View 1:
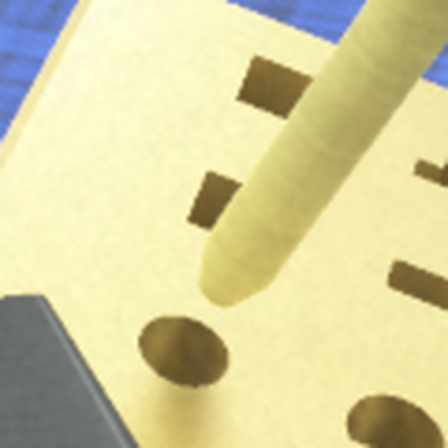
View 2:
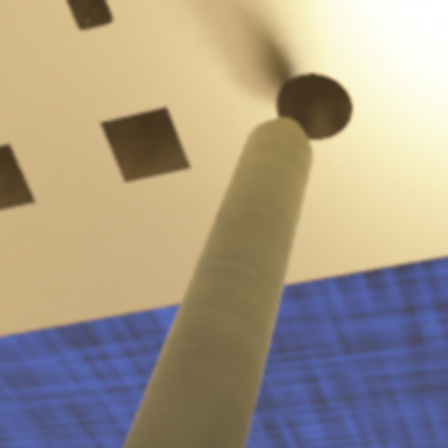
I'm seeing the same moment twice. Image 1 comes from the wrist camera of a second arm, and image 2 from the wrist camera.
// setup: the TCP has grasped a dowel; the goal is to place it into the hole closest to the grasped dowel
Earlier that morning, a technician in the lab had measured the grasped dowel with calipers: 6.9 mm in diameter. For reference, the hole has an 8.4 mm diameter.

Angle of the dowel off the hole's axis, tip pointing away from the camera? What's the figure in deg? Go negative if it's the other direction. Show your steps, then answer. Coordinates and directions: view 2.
Tip at (284, 135)
30 mm back along its center line: (229, 306)
If it were straight, that would be at (269, 362)
The difference has a component of 45.8 px nearer to the camera
At about 10.82 px/mm, that's 45.8 / 10.82 = 4.2 mm
Its rear end leans asin(4.2 / 30) = 8° that way, so its tip points further from the camera
=> 8
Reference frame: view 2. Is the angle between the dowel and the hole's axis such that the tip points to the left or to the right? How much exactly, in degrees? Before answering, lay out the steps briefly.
Tip at (284, 135)
30 mm back along its center line: (229, 306)
If it were straight, that would be at (269, 362)
The difference has a component of 41.6 px to the left
At about 13.56 px/mm, that's 41.6 / 13.56 = 3.1 mm
Its rear end leans asin(3.1 / 30) = 6° that way, so its tip points to the right
=> right, 6 deg
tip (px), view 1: (218, 290)
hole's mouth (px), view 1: (184, 350)
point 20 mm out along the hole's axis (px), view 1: (250, 189)
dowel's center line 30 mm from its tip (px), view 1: (388, 47)
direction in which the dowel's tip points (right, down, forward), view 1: [-0.43, 0.66, 0.61]
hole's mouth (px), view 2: (314, 107)
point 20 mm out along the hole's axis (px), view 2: (312, 227)
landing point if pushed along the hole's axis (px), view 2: (286, 106)
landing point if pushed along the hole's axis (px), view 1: (200, 332)
